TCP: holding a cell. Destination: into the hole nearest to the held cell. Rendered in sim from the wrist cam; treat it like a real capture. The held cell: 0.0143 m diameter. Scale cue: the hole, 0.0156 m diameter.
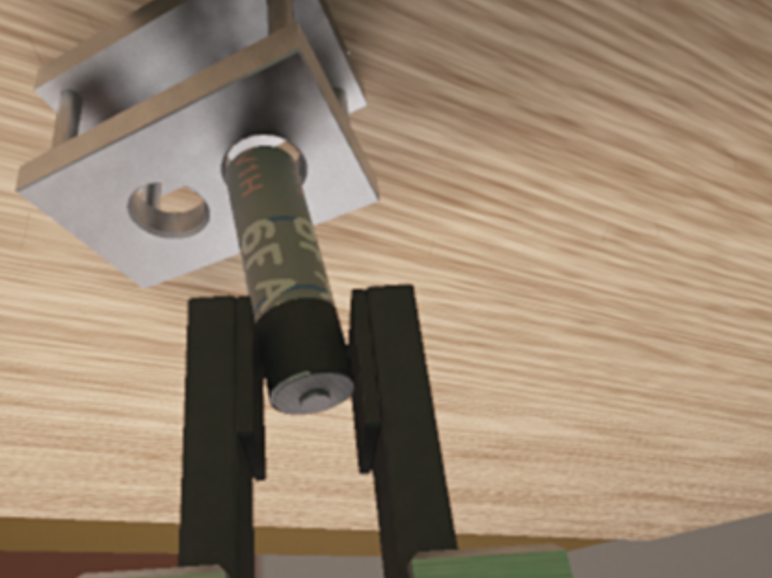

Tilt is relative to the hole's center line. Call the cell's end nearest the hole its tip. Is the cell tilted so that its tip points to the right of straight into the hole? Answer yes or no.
no

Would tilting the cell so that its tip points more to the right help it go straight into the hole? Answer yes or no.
yes

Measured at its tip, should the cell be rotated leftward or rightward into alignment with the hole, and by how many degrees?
Rightward, 8°

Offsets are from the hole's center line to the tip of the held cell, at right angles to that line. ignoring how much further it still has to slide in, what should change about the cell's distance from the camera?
make it farther

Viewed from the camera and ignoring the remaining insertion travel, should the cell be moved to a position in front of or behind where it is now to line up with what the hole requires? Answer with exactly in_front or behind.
behind

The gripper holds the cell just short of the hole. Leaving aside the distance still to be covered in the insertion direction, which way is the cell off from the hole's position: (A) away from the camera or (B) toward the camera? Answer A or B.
B

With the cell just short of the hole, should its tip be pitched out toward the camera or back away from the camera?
Out toward the camera

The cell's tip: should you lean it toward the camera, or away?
toward

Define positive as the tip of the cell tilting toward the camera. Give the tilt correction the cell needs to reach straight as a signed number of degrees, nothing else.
3

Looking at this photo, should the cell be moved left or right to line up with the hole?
It should be moved right.

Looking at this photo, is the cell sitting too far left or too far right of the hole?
It's sitting too far left.

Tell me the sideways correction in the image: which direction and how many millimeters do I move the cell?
Right, 1 mm
